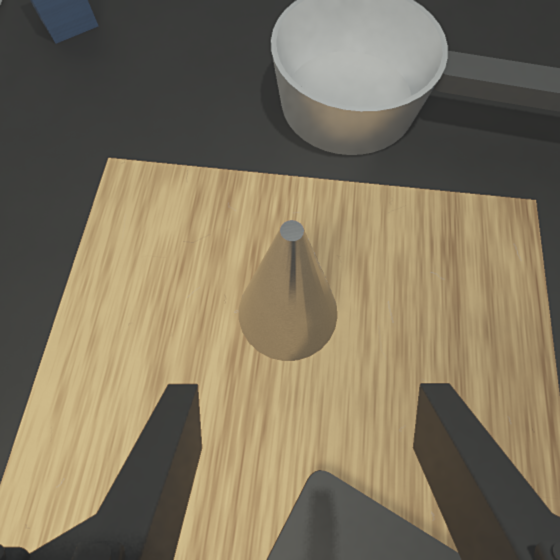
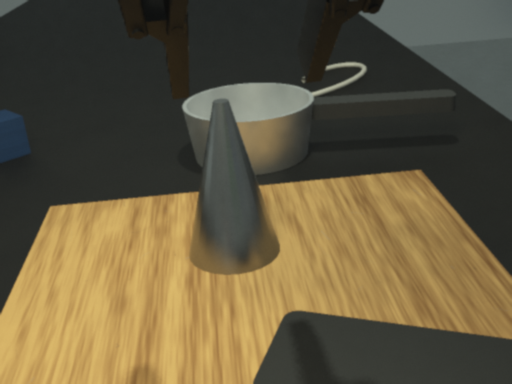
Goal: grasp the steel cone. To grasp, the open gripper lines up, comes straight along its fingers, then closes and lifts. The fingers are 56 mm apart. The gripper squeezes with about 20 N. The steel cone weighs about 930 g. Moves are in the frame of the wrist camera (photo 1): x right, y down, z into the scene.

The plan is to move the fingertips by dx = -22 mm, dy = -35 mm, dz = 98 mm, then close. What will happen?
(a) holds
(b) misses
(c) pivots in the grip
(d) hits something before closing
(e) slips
d

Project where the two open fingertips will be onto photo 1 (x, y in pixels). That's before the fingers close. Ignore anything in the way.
(191, 281) and (306, 280)

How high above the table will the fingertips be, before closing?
61 mm

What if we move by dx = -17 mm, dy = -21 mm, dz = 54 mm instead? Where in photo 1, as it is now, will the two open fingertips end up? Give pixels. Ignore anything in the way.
(181, 318) and (326, 317)

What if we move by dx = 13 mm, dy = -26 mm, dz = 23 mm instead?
(256, 309) and (435, 309)

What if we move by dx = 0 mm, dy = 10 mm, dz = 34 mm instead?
(218, 415) and (384, 414)

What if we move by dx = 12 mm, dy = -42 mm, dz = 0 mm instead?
(245, 254) and (461, 253)

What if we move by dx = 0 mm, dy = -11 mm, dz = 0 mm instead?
(200, 376) and (415, 376)

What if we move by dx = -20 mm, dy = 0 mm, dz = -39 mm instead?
(39, 491) and (370, 490)

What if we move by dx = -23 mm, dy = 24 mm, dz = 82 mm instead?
(183, 413) and (308, 413)
